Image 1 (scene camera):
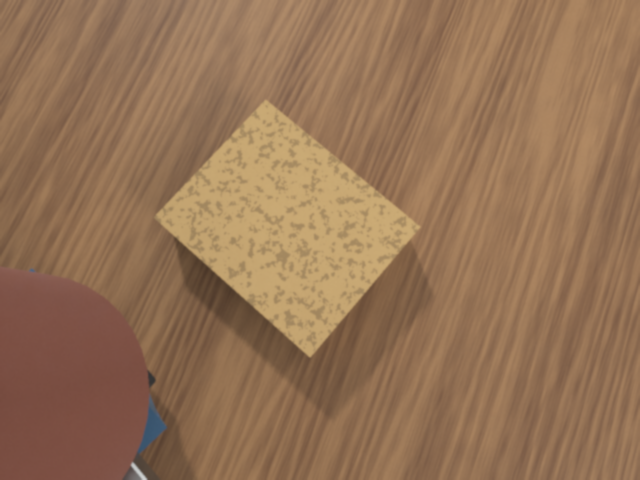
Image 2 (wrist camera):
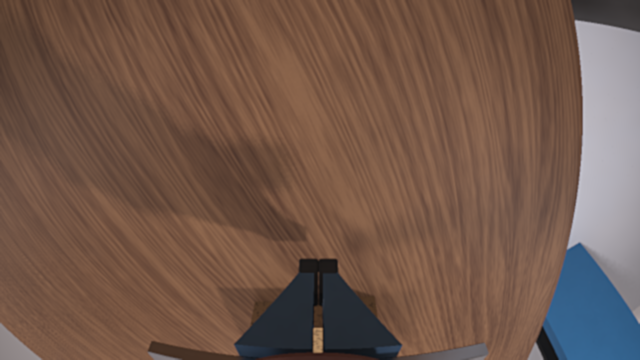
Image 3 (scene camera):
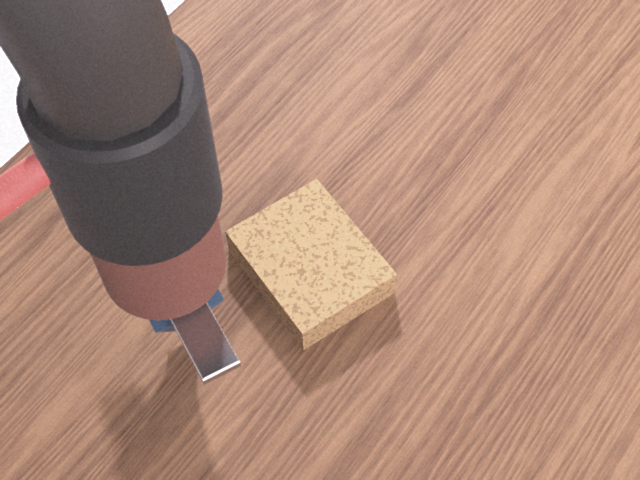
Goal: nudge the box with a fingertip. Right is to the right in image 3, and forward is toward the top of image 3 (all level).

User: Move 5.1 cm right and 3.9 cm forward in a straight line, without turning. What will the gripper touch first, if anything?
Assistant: The box
